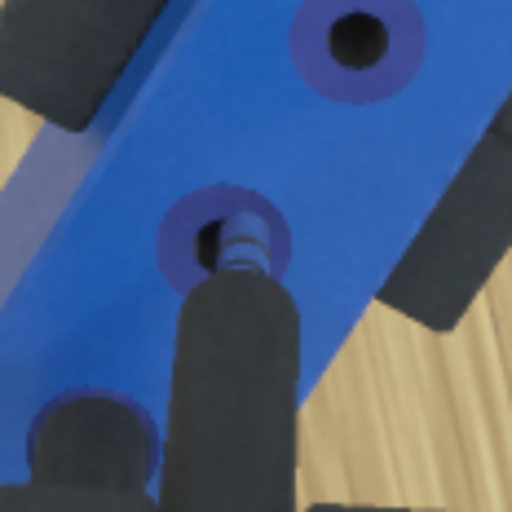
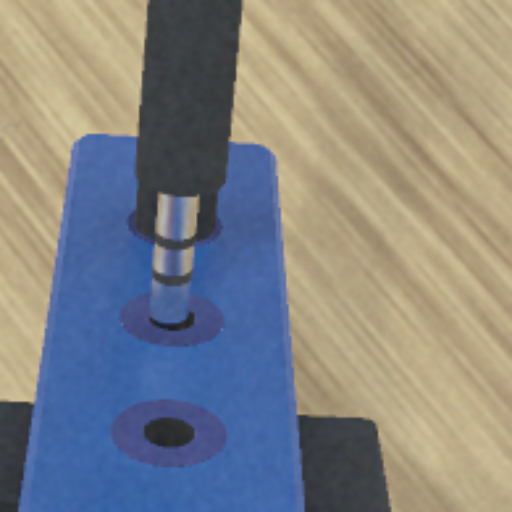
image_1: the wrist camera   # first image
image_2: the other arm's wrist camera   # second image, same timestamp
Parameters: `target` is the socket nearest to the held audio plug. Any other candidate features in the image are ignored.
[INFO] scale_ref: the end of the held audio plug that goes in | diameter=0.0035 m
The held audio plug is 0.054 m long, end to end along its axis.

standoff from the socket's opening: 1.3 mm
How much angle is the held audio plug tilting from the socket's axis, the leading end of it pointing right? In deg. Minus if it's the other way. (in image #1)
0
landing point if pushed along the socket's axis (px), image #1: (245, 224)
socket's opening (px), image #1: (223, 246)
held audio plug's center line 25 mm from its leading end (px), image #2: (190, 58)
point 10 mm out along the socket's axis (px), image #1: (218, 312)
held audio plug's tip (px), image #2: (168, 318)
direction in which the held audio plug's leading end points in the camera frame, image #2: [-0.10, 0.95, 0.29]
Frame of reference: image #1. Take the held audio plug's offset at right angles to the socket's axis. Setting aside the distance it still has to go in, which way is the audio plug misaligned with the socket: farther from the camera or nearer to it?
Nearer
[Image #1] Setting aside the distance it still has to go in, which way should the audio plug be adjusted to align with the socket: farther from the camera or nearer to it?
Farther
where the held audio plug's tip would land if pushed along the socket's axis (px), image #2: (167, 331)
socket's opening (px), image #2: (172, 318)
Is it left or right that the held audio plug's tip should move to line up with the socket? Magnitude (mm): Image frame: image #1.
left, 1.4 mm
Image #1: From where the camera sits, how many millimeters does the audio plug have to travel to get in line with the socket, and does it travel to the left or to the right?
1.4 mm, to the left
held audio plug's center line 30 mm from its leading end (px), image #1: (230, 447)
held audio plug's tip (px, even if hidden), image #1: (244, 232)
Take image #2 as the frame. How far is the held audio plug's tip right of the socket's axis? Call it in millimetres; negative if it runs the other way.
-0.4
